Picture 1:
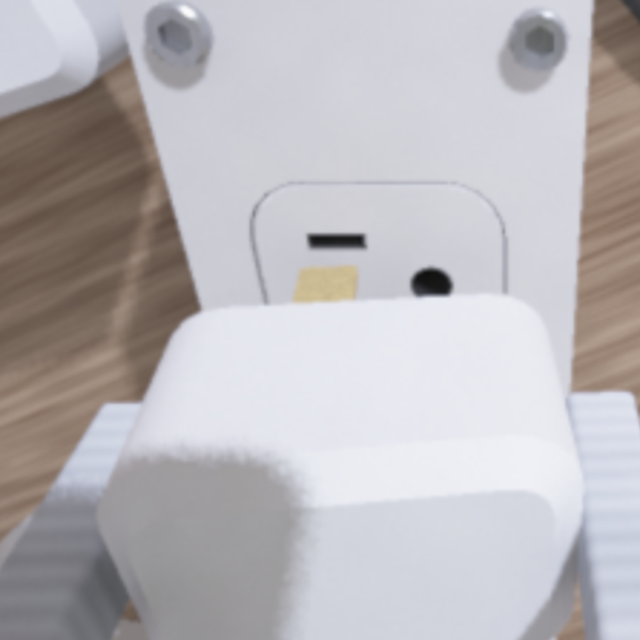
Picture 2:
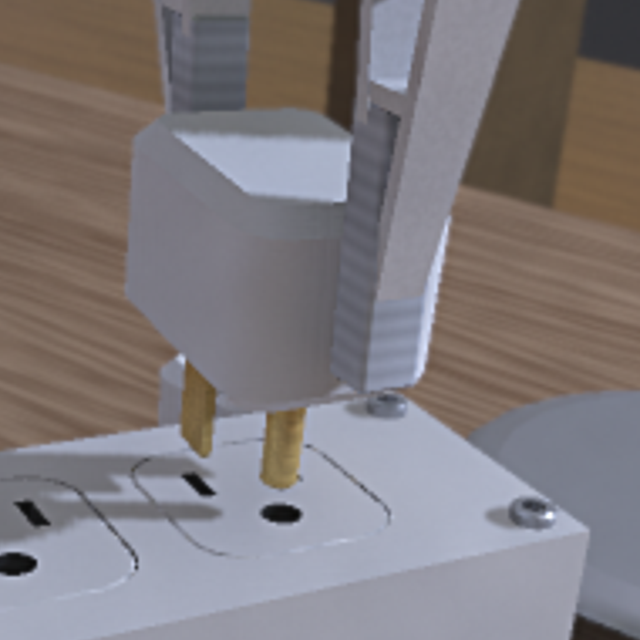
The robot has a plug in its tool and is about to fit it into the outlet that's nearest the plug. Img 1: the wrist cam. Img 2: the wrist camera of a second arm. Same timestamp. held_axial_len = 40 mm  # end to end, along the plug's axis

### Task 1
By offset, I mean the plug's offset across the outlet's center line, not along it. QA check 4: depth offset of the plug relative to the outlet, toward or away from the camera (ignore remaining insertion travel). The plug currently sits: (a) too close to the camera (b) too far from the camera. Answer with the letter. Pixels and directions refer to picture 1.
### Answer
b
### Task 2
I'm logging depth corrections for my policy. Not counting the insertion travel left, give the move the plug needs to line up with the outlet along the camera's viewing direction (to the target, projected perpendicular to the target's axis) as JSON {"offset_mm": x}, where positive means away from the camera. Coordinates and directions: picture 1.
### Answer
{"offset_mm": -0.8}
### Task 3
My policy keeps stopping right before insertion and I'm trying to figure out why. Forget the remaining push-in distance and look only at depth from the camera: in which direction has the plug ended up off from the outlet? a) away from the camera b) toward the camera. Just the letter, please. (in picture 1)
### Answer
a
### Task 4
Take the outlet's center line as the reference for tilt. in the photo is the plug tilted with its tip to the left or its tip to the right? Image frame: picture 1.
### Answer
left
